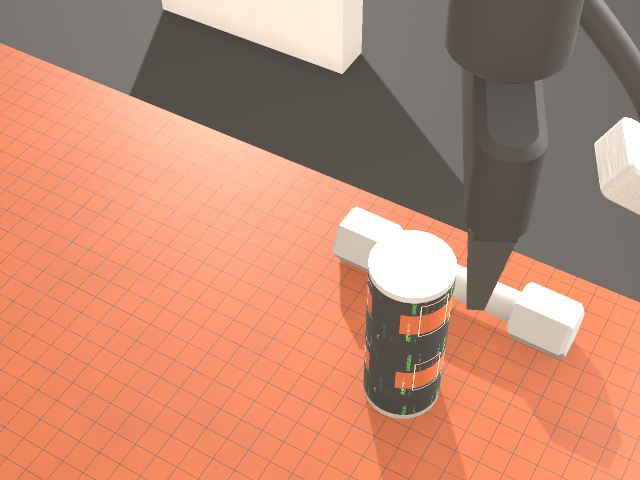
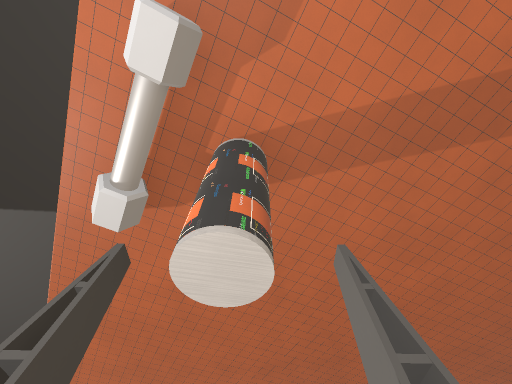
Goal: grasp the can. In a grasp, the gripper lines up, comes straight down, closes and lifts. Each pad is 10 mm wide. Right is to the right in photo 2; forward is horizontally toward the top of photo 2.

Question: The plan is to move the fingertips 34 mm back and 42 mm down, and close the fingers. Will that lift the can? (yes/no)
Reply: yes

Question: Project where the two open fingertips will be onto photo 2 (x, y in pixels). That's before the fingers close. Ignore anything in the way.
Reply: (174, 245) and (307, 246)
